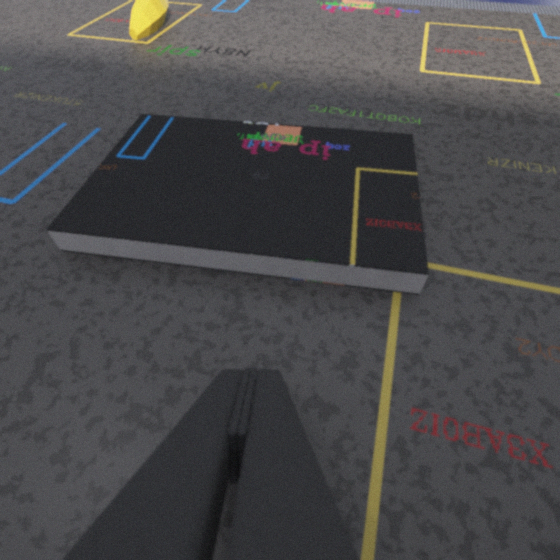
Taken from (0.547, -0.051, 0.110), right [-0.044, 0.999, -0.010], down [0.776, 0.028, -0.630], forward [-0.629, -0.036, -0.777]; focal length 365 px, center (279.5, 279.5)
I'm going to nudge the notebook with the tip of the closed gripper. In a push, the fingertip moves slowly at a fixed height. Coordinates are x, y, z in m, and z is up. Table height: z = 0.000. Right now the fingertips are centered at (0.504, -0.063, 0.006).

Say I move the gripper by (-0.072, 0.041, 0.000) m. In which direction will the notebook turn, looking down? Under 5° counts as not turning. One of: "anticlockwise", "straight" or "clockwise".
anticlockwise
